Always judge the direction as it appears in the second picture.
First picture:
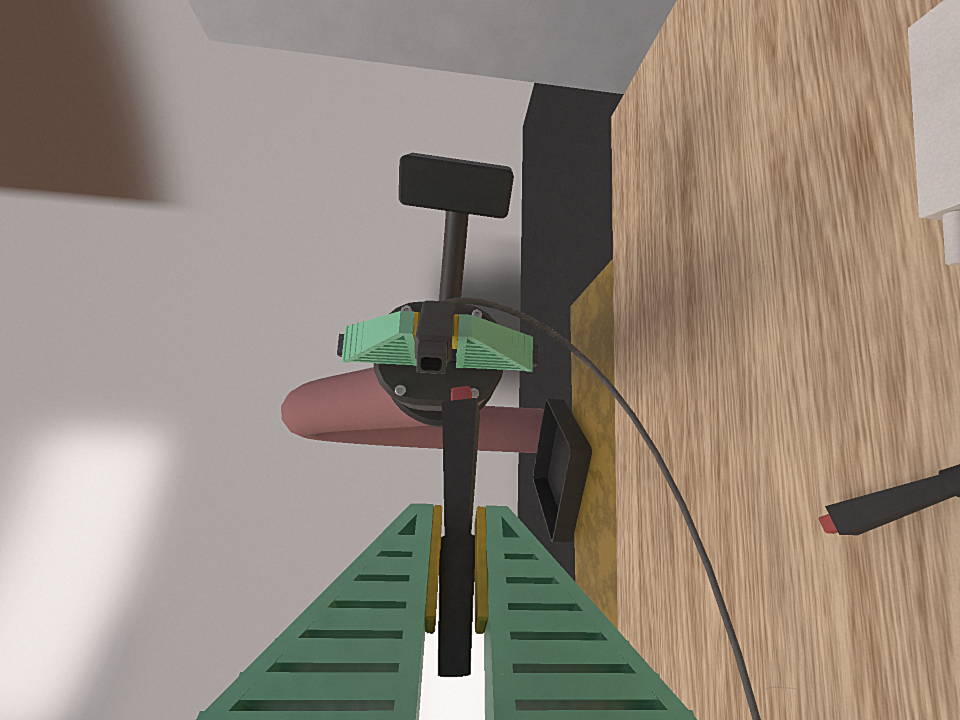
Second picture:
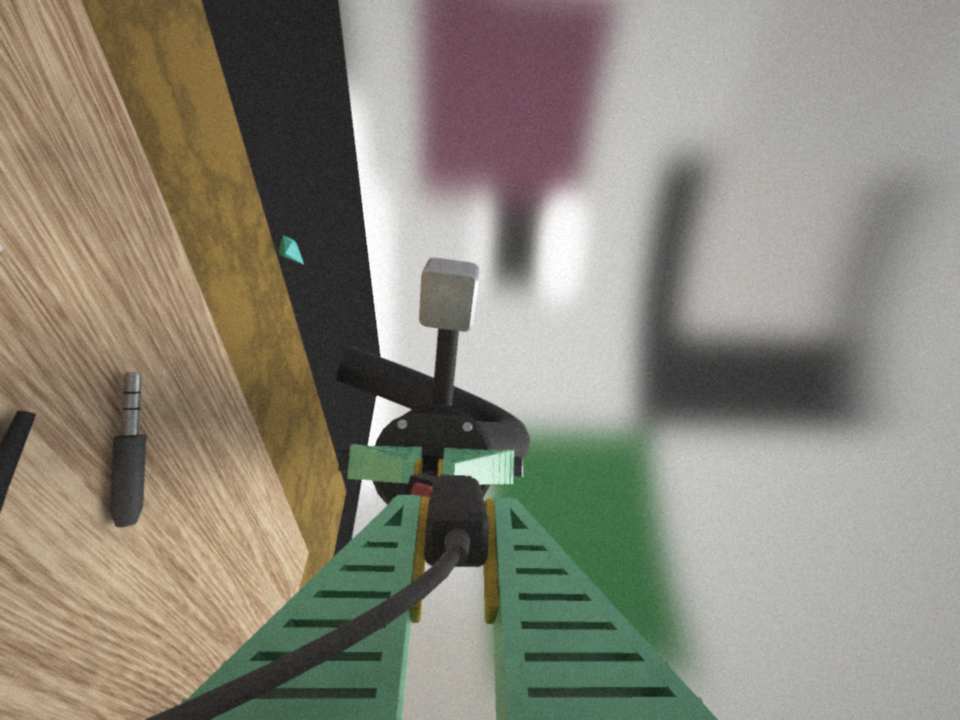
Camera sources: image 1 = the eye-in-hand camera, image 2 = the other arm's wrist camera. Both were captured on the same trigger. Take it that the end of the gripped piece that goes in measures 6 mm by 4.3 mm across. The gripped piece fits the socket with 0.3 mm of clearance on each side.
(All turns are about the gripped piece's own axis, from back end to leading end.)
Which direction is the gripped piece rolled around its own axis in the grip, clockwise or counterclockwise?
clockwise

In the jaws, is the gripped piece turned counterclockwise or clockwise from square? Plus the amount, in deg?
clockwise, 13°
